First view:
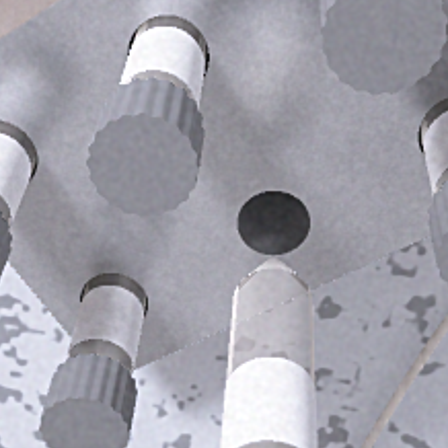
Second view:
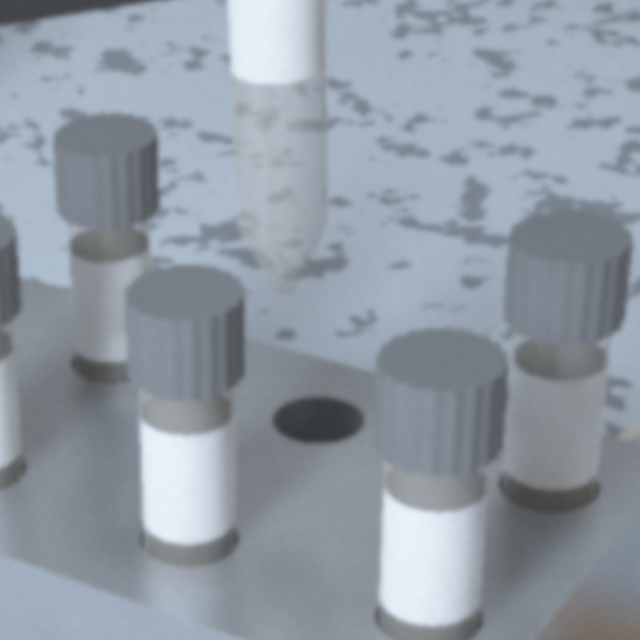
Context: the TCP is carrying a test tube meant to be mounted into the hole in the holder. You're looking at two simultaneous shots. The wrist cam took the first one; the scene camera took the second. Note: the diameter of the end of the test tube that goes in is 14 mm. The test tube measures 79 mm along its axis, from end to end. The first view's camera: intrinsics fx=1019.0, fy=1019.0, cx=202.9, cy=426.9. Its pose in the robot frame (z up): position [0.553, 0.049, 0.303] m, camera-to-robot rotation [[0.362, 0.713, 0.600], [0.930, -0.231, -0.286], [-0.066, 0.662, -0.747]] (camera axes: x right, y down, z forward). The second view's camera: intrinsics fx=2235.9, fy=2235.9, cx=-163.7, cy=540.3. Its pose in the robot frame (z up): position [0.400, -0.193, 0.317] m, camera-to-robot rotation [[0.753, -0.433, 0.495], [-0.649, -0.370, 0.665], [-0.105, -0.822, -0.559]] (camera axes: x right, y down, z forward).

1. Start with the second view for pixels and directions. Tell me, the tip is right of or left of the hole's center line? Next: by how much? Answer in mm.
6 mm left
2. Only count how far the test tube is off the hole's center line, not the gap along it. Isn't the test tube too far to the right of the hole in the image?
No
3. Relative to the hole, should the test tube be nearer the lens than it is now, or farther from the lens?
Farther
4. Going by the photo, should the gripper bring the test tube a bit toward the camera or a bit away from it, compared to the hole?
A bit away from the camera, 3 mm.
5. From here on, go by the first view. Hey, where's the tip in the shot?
(273, 266)
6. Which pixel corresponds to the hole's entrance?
(273, 223)
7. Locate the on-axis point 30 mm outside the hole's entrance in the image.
(271, 306)
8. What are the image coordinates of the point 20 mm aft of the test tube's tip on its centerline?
(272, 326)
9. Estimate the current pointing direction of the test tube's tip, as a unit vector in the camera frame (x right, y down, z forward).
[0.07, -0.63, 0.77]
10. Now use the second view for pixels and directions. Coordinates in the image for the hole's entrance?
(318, 420)
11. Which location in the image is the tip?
(284, 289)
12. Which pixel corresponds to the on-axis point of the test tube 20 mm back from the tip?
(281, 177)
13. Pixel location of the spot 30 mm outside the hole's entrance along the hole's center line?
(321, 260)
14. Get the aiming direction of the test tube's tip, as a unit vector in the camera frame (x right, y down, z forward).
[0.14, 0.81, 0.57]
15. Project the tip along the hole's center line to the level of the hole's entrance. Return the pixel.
(283, 429)
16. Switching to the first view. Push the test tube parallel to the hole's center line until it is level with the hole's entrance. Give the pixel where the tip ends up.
(275, 195)
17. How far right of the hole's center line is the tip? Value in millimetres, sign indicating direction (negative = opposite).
0
